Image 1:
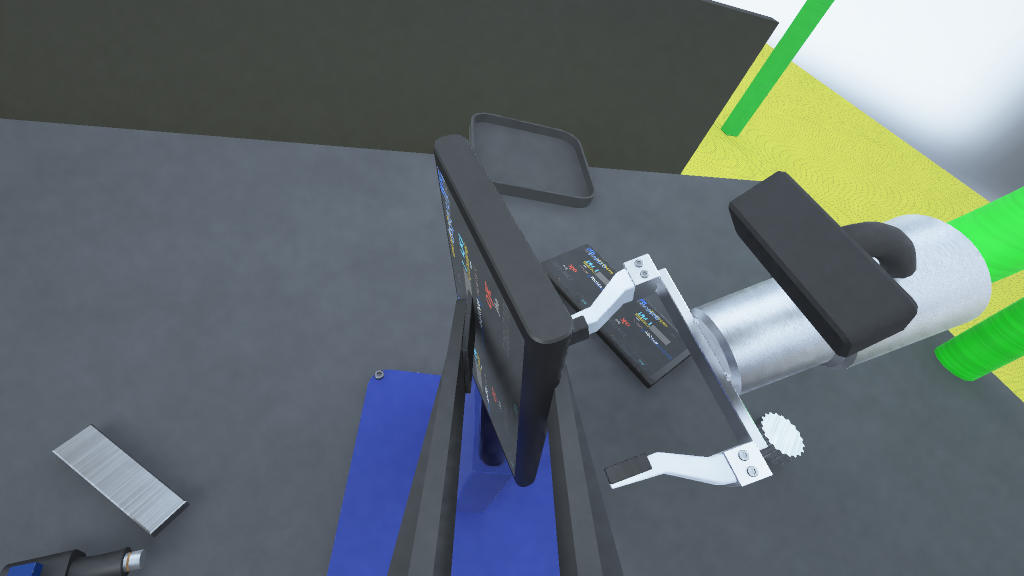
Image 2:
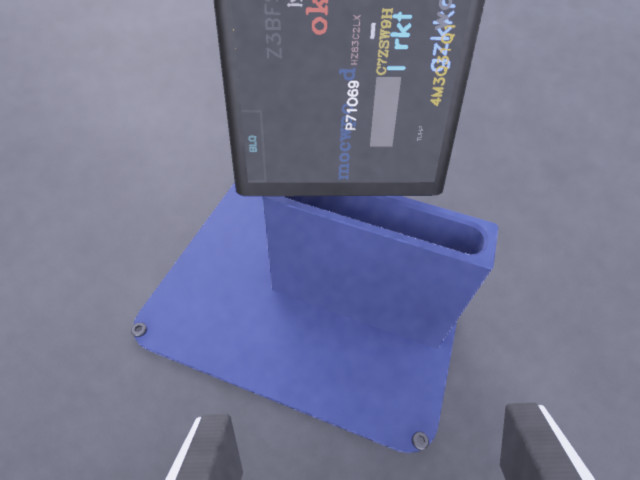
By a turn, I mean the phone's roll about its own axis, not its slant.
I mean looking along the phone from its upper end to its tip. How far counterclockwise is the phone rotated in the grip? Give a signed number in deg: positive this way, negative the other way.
23

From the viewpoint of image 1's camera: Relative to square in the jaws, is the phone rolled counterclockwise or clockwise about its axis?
counterclockwise

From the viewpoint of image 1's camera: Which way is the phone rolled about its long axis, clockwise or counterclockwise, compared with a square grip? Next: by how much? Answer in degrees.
counterclockwise, 23°
